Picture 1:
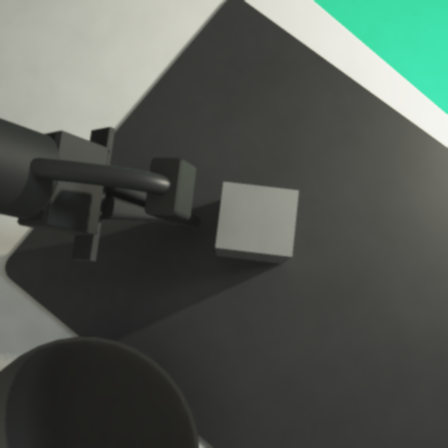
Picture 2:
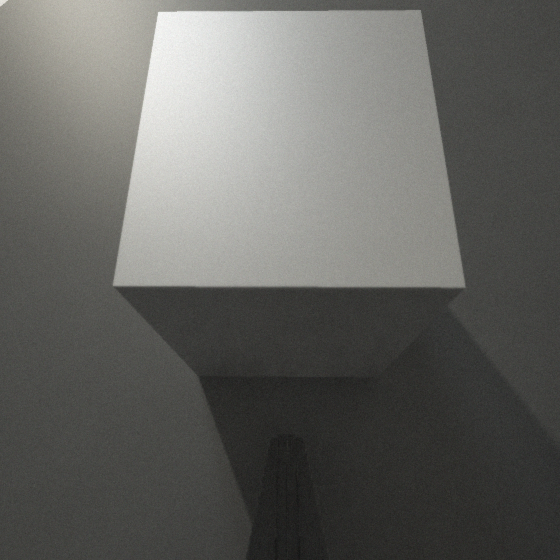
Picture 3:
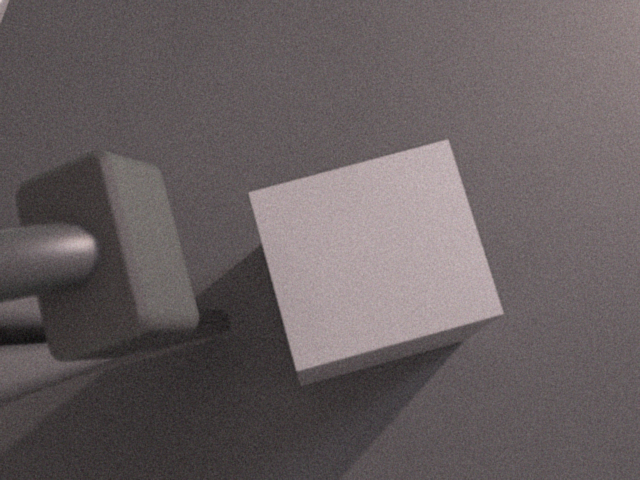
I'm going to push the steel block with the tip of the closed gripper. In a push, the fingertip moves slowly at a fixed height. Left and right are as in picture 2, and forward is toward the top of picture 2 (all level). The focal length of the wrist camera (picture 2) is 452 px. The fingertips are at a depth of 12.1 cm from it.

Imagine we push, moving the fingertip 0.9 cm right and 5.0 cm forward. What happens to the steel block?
It slides, and turns counterclockwise by about 15° (seen from above).

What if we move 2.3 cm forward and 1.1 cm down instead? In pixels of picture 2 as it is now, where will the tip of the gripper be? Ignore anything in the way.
(286, 381)
